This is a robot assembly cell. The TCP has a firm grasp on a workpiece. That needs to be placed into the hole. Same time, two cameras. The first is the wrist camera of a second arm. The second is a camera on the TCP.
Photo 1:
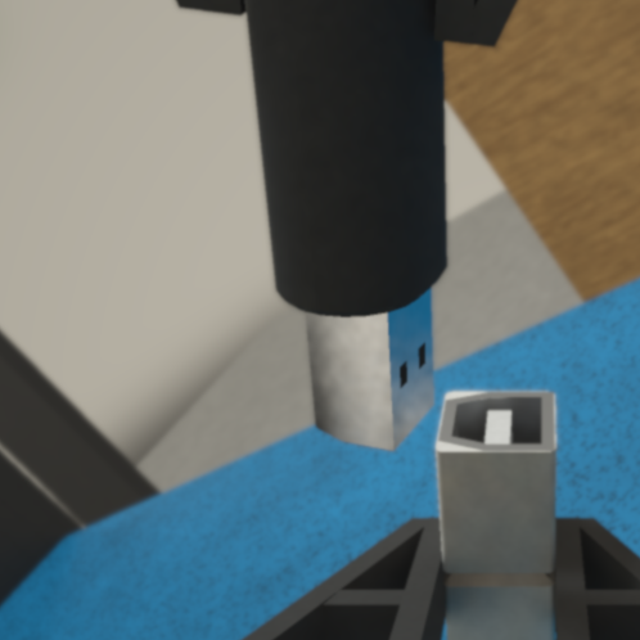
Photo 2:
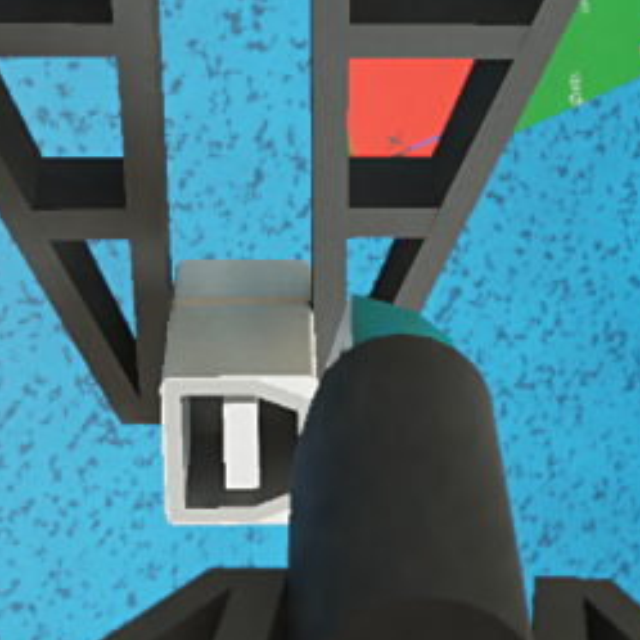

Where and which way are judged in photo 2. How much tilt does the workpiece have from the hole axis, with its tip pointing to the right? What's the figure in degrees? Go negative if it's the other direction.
2

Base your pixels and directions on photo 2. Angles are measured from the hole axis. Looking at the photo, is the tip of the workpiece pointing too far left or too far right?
It's pointing too far right.

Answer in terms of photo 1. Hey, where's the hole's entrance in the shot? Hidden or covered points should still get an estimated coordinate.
(498, 420)

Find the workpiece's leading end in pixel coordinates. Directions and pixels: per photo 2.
(386, 361)

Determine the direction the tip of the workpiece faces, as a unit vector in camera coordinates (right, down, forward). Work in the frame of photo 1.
[-0.03, 0.88, 0.47]

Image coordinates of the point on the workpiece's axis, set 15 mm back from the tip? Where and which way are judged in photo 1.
(362, 243)

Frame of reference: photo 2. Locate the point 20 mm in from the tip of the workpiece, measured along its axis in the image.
(395, 506)

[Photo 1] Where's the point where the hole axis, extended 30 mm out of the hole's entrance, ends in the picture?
(489, 75)

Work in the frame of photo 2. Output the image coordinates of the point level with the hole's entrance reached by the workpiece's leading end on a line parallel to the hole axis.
(382, 333)

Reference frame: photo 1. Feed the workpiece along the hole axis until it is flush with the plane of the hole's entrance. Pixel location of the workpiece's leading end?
(378, 470)

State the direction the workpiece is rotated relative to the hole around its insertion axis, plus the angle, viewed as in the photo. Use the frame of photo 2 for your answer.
clockwise, 17°

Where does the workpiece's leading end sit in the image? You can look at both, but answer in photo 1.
(373, 421)

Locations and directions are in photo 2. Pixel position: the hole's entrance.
(241, 451)

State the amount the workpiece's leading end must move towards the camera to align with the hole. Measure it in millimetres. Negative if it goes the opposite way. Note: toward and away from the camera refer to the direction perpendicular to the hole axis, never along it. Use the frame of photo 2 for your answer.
-8

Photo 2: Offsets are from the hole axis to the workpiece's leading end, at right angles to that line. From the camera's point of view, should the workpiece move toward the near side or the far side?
Toward the far side.

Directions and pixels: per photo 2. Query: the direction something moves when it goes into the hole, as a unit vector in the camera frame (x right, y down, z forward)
[-0.10, -0.42, 0.90]
